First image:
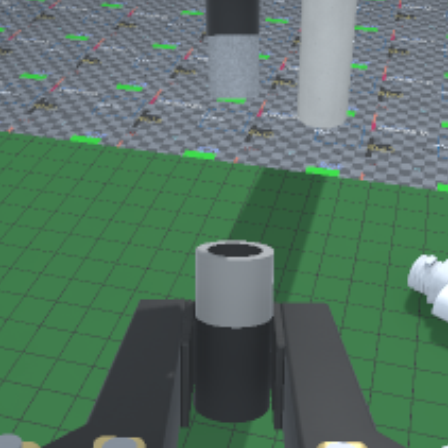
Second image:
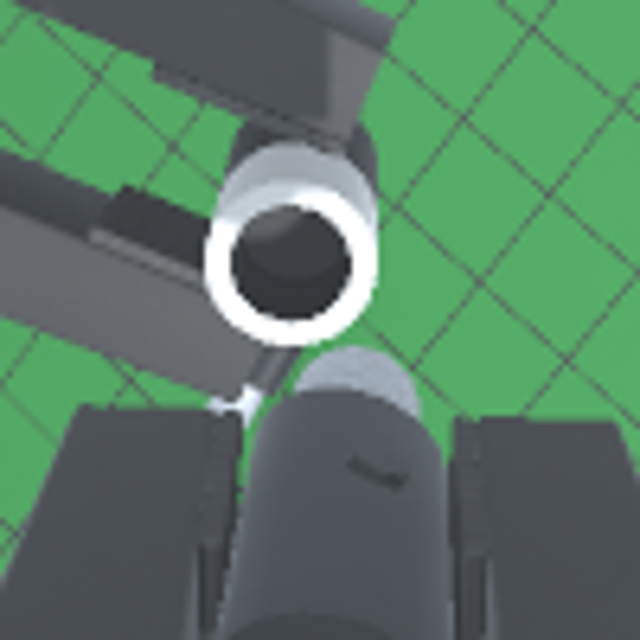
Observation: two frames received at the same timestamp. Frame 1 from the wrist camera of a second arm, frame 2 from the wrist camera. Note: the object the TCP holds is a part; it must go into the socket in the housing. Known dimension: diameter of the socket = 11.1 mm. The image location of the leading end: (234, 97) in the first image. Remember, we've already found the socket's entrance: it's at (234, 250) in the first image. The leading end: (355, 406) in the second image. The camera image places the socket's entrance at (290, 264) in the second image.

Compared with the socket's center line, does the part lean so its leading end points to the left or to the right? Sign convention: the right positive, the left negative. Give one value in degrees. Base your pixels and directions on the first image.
2

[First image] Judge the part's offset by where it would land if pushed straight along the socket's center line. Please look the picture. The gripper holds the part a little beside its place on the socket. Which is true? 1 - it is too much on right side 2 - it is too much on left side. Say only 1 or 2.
2

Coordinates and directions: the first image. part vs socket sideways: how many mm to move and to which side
1 mm, right

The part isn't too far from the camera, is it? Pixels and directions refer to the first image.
Yes, it is.
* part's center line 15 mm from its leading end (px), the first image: (233, 21)
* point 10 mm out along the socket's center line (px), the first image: (236, 200)
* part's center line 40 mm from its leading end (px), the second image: (338, 624)
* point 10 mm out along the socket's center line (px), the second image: (286, 300)
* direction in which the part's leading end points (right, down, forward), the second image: [0.04, -0.18, 0.98]
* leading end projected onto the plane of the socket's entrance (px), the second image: (358, 282)
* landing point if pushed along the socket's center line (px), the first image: (231, 242)
